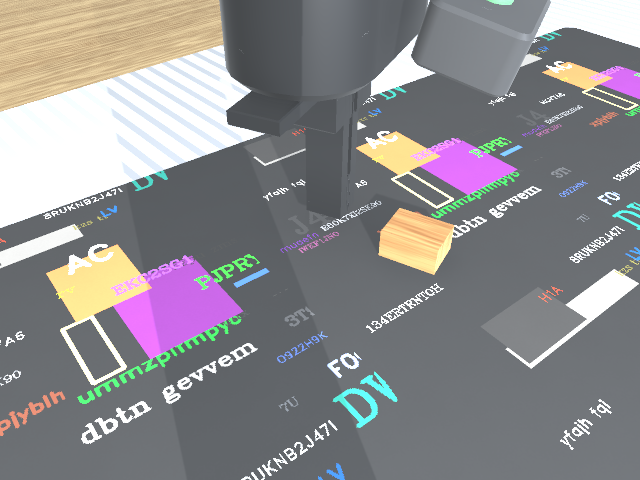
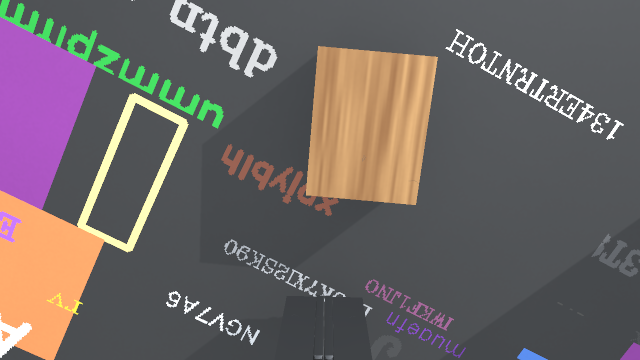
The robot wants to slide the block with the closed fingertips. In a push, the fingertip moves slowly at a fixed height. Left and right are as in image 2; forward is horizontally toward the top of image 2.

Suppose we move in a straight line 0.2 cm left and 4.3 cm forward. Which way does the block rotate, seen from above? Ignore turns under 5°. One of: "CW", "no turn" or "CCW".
CW
